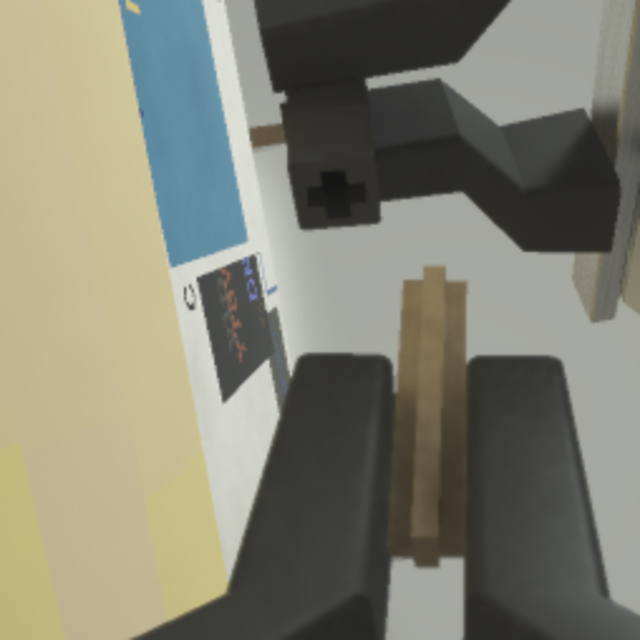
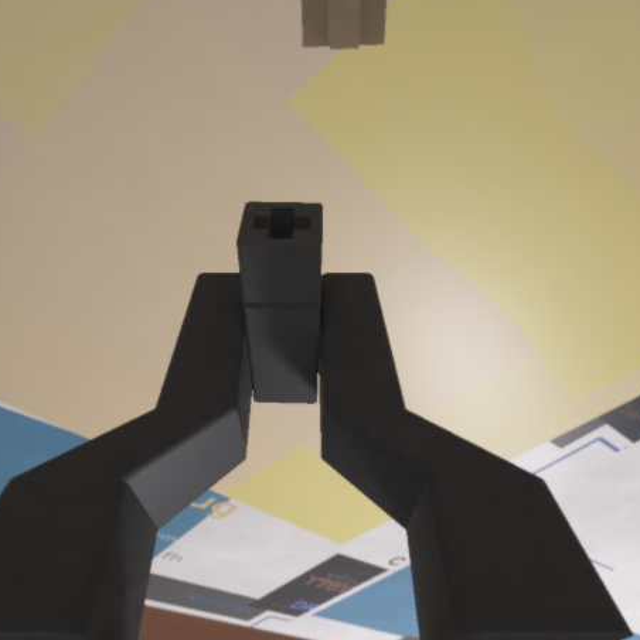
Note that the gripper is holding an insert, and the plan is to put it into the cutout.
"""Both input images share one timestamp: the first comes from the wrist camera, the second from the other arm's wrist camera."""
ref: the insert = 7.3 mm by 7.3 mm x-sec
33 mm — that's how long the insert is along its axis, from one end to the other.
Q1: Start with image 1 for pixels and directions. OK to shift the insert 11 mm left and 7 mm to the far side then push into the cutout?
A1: Not yet. Tilt the insert's rear end 8° right and 2° to the near side, pivoting on its tip. Then make that move, and push it straight in.
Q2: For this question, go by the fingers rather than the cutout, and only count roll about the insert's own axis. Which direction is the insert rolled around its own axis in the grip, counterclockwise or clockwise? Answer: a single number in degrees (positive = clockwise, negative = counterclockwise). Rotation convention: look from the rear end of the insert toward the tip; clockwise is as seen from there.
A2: 0
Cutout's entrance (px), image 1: [336, 195]
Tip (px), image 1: [435, 287]
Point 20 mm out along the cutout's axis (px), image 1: [343, 301]
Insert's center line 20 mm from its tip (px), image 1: [429, 434]
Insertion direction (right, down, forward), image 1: [-0.13, -0.82, 0.56]
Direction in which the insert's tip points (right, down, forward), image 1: [0.01, -0.85, 0.53]
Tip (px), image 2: [342, 44]
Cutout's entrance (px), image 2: [281, 222]
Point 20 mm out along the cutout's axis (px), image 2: [276, 74]
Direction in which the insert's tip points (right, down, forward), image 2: [0.03, 0.83, 0.56]
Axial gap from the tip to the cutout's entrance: 26 mm
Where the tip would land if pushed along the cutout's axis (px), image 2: [331, 269]
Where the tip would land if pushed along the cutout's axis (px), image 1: [413, 145]
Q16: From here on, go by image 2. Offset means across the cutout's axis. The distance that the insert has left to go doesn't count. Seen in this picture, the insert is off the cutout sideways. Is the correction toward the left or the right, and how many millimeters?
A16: Toward the left, 7 mm
